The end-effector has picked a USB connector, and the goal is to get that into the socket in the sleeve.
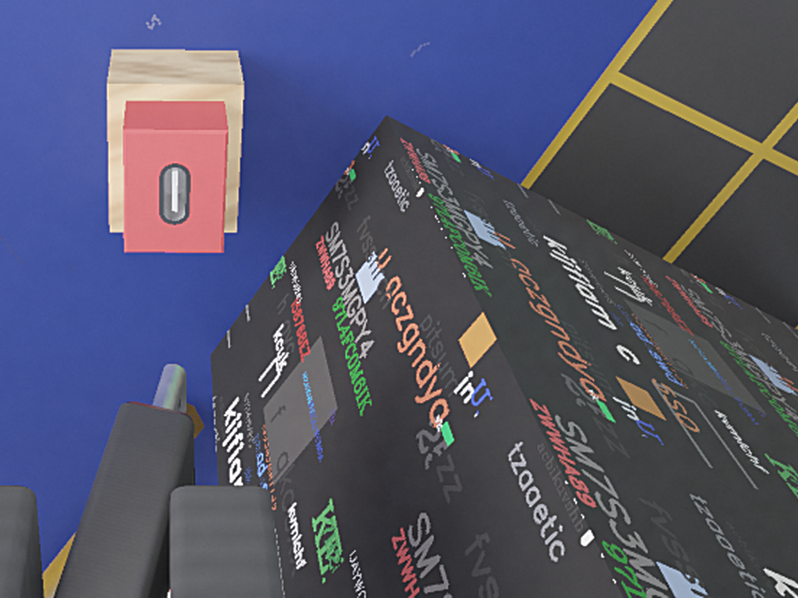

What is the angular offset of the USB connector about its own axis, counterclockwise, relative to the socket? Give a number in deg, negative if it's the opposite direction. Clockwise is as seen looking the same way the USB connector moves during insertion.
1

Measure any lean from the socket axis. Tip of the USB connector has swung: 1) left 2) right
2

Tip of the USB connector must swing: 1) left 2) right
1

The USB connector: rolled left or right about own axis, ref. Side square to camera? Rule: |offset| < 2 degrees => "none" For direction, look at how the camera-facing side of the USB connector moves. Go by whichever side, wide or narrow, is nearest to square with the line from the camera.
Left

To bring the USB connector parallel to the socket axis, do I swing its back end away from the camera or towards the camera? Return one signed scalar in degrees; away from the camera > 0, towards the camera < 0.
-10

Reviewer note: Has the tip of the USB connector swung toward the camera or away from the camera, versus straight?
The tip has swung 10° toward the camera.

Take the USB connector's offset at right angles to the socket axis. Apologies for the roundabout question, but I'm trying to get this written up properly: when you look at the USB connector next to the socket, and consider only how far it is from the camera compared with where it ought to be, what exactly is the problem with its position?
It's too far from the camera

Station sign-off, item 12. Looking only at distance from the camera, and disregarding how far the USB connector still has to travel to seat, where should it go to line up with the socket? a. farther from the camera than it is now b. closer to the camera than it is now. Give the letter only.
b
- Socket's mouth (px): (174, 194)
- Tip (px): (176, 386)
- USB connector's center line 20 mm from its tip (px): (122, 569)
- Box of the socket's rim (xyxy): [163, 167, 185, 220]
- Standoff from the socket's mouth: 32.3 mm
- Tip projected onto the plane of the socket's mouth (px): (174, 219)
